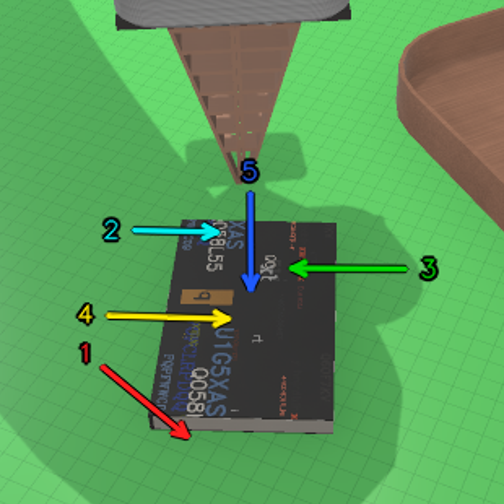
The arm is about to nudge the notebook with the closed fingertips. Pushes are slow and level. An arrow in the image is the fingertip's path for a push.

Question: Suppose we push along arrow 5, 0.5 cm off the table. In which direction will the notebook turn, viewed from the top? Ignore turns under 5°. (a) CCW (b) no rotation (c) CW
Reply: b
